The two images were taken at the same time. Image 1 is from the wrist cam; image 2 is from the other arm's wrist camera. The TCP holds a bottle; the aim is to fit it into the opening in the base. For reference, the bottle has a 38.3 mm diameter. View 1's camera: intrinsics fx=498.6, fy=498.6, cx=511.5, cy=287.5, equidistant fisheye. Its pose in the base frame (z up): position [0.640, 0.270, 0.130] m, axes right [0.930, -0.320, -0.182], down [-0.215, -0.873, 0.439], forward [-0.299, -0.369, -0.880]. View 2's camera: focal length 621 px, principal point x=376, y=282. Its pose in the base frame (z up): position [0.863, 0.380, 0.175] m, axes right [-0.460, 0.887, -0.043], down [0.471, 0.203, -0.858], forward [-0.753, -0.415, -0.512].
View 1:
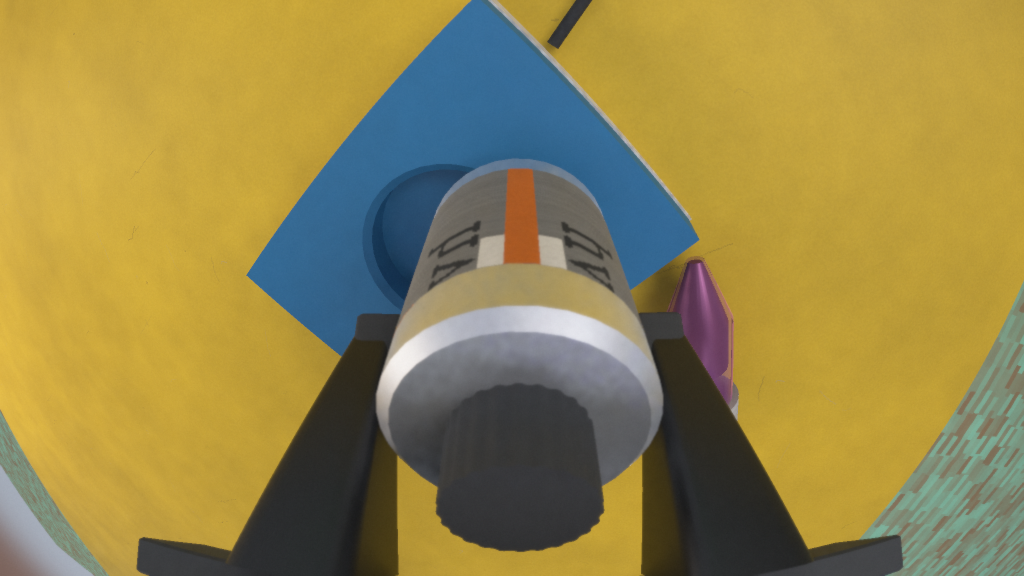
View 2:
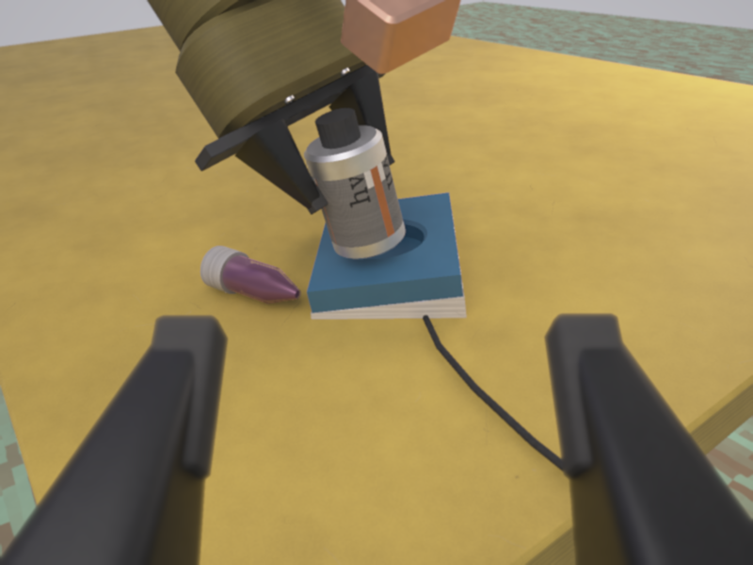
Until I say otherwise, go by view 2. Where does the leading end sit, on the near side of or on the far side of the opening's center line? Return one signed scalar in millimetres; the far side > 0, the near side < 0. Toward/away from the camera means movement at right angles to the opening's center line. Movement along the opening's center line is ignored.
-18.5

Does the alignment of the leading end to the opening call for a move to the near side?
no

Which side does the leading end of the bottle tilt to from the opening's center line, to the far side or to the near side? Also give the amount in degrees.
far side, 2.5°

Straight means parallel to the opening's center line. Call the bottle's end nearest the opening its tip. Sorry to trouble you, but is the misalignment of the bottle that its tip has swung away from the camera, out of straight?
Yes

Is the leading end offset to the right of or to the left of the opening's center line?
left

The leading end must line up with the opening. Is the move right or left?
right

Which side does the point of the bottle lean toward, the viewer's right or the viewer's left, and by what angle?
The viewer's right, 4.8°

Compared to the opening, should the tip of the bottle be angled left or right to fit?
Left.

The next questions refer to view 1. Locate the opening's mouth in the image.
x=450, y=254

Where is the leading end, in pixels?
x=518, y=238

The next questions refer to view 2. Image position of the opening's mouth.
x=385, y=238

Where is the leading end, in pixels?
x=370, y=241

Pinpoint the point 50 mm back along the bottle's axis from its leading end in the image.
x=344, y=152

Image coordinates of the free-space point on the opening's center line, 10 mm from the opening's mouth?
x=382, y=221

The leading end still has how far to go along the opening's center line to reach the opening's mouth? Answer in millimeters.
8.9 mm

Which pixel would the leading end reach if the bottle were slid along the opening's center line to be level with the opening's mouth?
x=372, y=255

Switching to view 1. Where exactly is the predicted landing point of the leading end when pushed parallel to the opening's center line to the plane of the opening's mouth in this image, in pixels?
x=522, y=222
